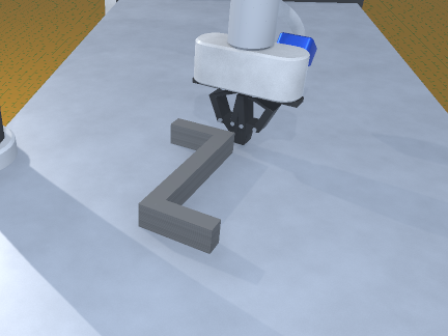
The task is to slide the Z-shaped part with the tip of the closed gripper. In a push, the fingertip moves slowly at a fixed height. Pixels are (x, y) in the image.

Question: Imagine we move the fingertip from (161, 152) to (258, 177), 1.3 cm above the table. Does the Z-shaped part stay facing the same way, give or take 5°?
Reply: No.
